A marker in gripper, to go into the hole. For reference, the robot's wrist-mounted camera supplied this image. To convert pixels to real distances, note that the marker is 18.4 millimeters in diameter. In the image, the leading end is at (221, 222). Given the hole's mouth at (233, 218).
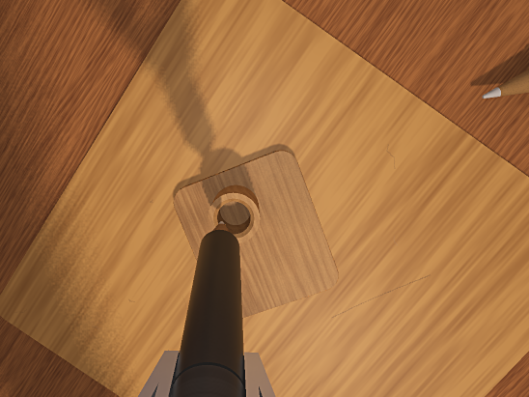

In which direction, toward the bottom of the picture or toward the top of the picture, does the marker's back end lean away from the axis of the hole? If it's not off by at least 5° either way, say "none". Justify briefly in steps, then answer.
Leading end at (221, 222)
50 mm back along its center line: (218, 265)
If it were straight, that would be at (212, 251)
The difference has a component of 13.6 px toward the bottom of the picture
At about 2.29 px/mm, that's 13.6 / 2.29 = 5.9 mm
Its back end leans asin(5.9 / 50) = 7° that way, so its leading end points toward the top of the picture
So: Down
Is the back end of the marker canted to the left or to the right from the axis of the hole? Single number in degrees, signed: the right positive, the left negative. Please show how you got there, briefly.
Leading end at (221, 222)
50 mm back along its center line: (218, 265)
If it were straight, that would be at (212, 251)
The difference has a component of 5.6 px to the right
At about 2.38 px/mm, that's 5.6 / 2.38 = 2.4 mm
Its back end leans asin(2.4 / 50) = 3° that way, so its leading end points to the left
So: 3
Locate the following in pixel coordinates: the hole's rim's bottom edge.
(233, 235)
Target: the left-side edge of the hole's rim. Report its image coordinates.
(216, 218)
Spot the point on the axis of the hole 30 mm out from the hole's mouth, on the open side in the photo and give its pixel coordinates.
(230, 233)
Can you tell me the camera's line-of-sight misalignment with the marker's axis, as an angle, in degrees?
21°
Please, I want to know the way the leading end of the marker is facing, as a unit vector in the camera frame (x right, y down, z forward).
[0.03, -0.28, 0.96]
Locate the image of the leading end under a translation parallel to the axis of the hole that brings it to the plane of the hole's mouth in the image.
(222, 219)
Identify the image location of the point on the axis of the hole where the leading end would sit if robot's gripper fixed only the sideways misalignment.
(233, 222)
